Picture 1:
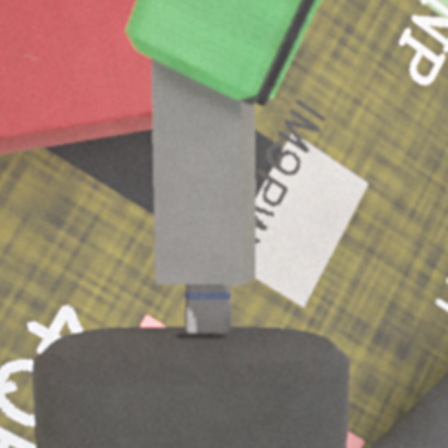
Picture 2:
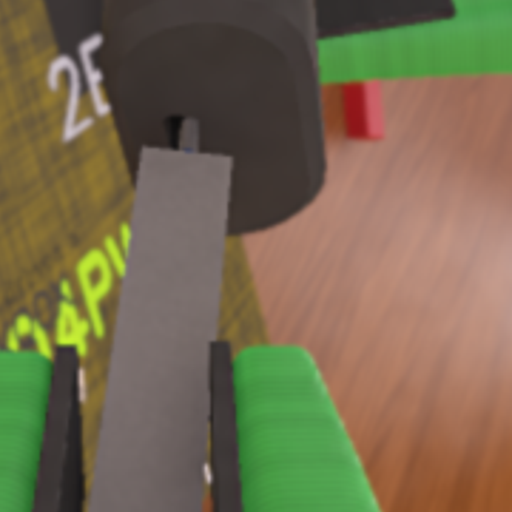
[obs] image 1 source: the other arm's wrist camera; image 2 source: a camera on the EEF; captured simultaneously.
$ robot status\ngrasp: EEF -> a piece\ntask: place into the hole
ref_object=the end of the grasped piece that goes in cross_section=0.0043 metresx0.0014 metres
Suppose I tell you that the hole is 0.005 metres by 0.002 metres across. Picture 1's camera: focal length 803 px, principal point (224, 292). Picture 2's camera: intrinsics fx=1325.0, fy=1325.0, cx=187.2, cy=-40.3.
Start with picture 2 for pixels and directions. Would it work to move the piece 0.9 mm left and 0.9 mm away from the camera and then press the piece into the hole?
Not yet. Tilt the piece's rear end 4° right, pivoting on its tip. Roll it 12° counterclockwise, as seen from its rear end. Then make that move, and guide it straight in.
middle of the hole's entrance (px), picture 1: (201, 335)
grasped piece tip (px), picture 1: (208, 331)
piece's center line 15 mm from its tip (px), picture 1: (206, 171)
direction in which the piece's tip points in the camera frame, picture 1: [0.01, 0.99, 0.11]
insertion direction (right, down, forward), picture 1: [0.00, 0.98, 0.18]
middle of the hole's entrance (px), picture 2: (179, 135)
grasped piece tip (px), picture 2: (190, 134)
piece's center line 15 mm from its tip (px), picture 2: (170, 302)
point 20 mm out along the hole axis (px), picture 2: (172, 362)
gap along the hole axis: 0.6 mm
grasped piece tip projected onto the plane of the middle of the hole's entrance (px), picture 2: (190, 128)
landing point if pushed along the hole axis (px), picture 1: (208, 338)
